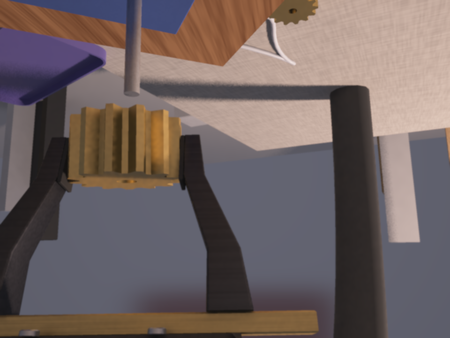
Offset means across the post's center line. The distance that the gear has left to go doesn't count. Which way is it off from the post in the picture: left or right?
Left
